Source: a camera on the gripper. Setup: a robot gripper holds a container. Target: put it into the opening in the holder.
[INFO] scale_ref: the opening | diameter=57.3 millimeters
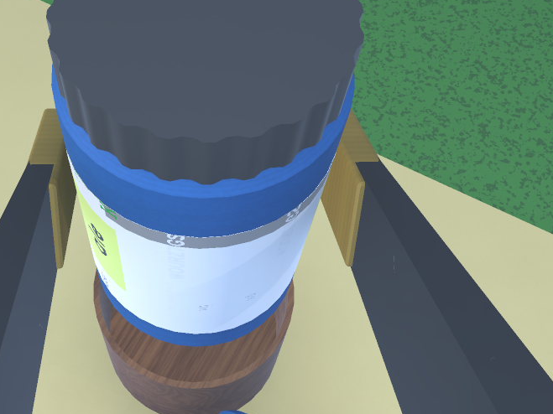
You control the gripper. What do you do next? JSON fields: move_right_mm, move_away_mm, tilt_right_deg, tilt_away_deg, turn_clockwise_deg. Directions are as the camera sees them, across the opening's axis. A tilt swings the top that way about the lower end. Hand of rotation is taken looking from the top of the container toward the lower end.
{"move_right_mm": -0.3, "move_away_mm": 0.2, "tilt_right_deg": -1, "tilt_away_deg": 0, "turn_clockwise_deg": 0}
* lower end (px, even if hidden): [194, 251]
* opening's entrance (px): [193, 286]
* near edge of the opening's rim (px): [191, 381]
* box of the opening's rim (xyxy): [99, 203, 287, 381]
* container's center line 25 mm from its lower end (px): [196, 208]
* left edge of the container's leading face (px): [104, 249]
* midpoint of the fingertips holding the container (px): [196, 145]
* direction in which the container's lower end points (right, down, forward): [0.03, 0.54, 0.84]
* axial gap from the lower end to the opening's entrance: 2.58 cm
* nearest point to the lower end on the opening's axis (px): [193, 250]
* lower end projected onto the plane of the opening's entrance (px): [194, 286]
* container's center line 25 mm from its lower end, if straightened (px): [195, 208]
